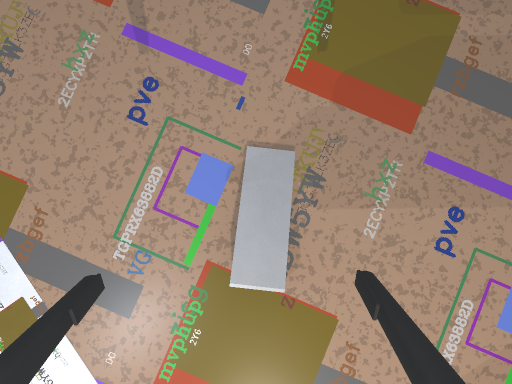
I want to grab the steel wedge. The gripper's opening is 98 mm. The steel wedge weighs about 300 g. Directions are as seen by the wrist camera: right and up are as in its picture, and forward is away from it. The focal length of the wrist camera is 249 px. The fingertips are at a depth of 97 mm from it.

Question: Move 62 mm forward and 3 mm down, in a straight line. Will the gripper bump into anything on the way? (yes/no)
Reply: no

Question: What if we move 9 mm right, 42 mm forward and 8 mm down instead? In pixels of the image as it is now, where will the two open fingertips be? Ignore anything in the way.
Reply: (166, 267) and (342, 265)

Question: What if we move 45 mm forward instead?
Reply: (152, 252) and (323, 249)

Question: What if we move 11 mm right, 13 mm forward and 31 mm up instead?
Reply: (146, 199) and (368, 196)

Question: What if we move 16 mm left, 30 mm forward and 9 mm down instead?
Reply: (107, 277) and (300, 274)
